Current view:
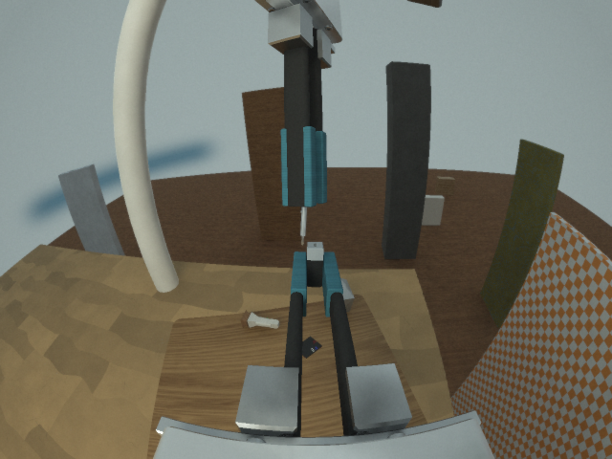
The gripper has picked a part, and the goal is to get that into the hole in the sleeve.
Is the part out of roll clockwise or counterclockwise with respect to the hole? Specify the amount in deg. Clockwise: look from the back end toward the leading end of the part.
Hard to tell from this view: probably between 27° clockwise and 18° counterclockwise. I'd look again from closer, or from another side.
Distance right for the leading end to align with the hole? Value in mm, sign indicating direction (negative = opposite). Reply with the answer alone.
+7.4
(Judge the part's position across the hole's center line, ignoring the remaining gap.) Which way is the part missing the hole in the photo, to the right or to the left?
It's missing it to the left.
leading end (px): (302, 244)
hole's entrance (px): (315, 244)
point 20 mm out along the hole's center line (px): (316, 210)
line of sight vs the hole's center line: 74°
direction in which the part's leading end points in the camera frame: [-0.06, 0.98, 0.20]
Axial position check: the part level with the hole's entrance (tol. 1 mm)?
yes
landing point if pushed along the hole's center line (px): (302, 244)
